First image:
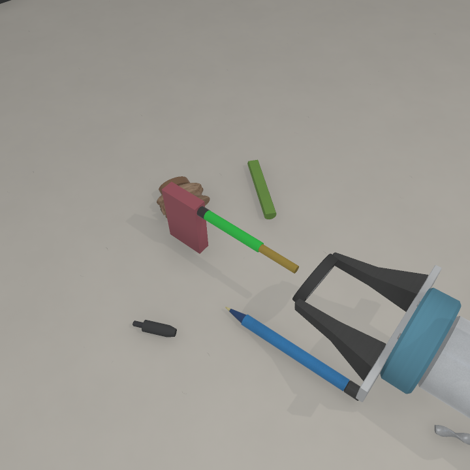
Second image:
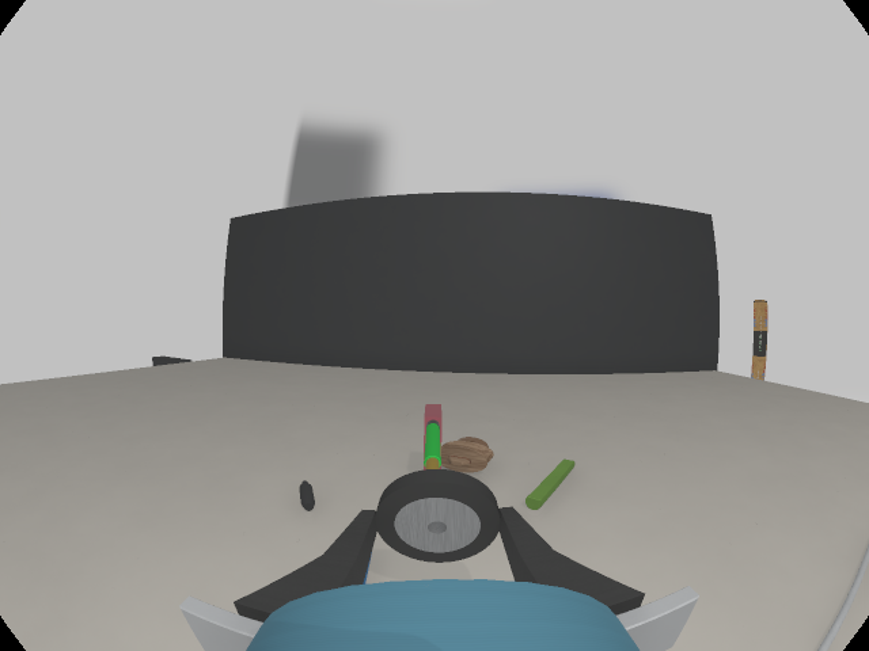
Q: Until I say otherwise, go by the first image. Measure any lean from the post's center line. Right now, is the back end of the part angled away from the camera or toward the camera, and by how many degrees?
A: Away from the camera, 9 degrees

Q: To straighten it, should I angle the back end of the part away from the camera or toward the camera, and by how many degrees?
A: Toward the camera, 9 degrees

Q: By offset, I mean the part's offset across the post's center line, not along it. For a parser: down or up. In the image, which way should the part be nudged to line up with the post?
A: down

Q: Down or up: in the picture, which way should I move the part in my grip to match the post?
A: down

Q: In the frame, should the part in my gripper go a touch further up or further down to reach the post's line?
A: down

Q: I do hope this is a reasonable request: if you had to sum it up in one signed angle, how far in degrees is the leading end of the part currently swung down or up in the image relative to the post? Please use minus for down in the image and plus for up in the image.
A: +8°

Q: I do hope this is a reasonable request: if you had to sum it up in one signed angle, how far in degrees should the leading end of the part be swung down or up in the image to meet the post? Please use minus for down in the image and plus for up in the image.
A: -8°

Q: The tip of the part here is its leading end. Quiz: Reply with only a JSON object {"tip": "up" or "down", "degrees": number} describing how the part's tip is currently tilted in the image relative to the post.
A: {"tip": "up", "degrees": 8}

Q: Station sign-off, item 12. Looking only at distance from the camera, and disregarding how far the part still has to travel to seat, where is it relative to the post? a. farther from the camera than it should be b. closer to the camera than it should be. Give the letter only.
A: a

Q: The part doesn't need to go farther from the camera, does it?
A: No, it doesn't.
